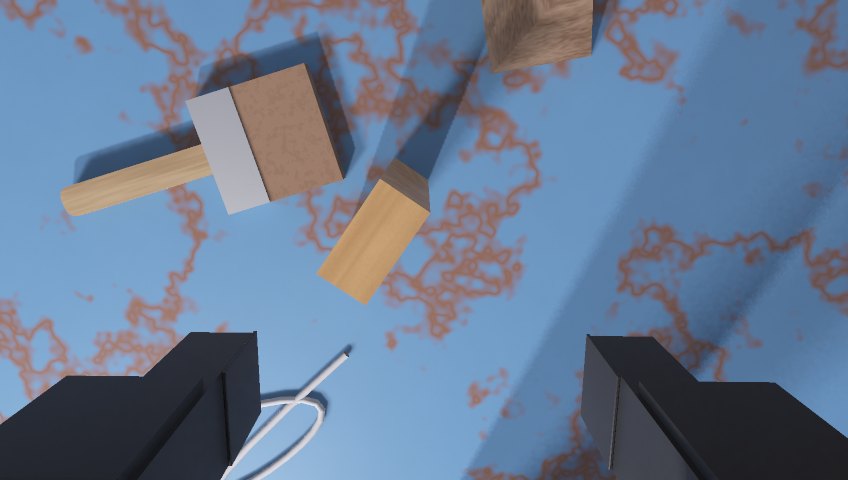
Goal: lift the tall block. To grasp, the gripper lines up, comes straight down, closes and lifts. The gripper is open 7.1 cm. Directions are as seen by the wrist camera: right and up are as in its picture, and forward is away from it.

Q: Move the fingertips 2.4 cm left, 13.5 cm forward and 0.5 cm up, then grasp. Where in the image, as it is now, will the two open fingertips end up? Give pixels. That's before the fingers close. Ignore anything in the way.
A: (291, 292) and (448, 294)

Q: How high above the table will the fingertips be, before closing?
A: 9.9 cm

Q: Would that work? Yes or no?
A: No

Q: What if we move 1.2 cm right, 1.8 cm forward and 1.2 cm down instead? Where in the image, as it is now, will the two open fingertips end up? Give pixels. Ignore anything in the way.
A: (327, 401) and (610, 403)

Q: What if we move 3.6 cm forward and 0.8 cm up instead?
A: (295, 312) and (548, 315)
